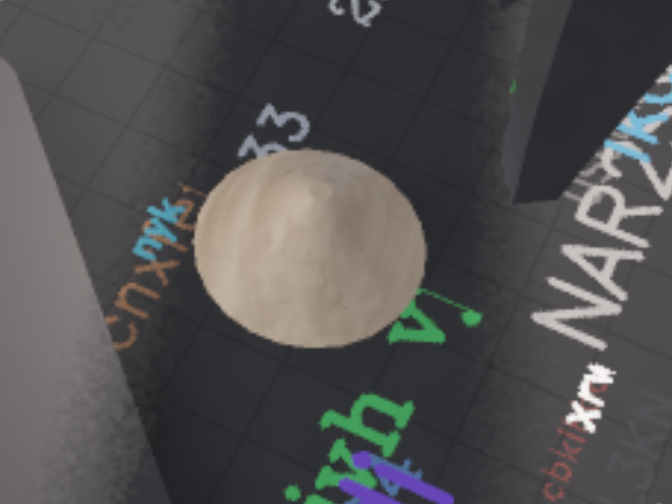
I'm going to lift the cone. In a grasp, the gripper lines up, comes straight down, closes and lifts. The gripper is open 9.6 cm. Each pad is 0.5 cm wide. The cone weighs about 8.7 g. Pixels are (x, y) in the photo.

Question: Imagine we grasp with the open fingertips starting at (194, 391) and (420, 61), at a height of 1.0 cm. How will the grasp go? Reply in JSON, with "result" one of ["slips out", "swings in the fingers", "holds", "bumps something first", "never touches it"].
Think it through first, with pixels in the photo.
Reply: Way in: clear.
The fingers overlap it by 1.0 cm from their tips.
They meet a corner or a slope.
That's too steep for friction to hold.
Answer: {"result": "slips out"}
